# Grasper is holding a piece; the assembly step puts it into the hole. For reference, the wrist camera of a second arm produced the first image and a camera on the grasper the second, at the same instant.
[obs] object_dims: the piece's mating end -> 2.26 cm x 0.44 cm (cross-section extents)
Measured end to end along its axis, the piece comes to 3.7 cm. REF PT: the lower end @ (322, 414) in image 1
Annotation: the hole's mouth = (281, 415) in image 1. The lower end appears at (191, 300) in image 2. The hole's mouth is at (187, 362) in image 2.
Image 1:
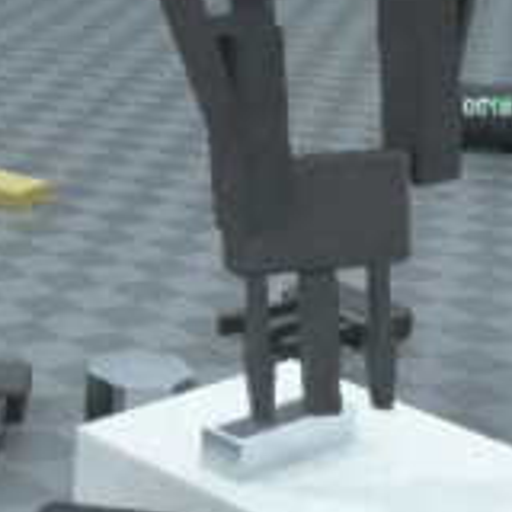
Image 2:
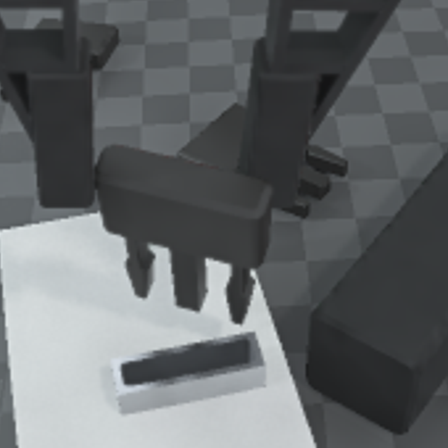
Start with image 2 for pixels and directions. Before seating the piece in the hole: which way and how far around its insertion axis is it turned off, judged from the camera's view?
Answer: clockwise 31°
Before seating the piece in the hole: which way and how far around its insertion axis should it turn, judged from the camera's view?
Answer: counterclockwise 31°
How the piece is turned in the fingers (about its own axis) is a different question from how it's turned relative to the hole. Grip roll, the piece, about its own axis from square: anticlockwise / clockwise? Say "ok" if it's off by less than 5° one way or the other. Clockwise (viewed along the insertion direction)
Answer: clockwise
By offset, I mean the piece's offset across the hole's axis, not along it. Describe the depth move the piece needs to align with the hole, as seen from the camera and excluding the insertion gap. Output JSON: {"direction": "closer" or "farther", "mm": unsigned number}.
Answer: {"direction": "closer", "mm": 10}
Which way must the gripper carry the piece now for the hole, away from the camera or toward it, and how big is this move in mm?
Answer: Toward the camera, 10 mm.
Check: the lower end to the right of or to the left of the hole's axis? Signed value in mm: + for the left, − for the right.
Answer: -2
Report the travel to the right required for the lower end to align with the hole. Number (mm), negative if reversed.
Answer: -2
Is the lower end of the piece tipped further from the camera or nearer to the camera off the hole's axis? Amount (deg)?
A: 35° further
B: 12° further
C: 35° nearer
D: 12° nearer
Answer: B
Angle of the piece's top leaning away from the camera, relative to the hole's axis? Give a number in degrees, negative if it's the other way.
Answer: -12
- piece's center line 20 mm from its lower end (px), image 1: (317, 277)
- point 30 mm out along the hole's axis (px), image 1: (300, 224)
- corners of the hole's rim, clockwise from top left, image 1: (214, 427), (319, 392), (346, 403), (241, 440)
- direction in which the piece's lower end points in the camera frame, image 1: [0.07, 0.98, 0.21]
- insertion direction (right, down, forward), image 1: [-0.04, 0.93, 0.38]
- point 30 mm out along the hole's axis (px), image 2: (177, 243)
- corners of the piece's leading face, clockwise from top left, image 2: (142, 275), (250, 304), (242, 325), (134, 296)
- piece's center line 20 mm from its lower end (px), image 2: (186, 240)
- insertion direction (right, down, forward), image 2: [0.10, 0.75, 0.65]
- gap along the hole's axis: 5 mm
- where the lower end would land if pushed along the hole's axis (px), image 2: (193, 316)
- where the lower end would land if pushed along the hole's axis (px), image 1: (319, 442)
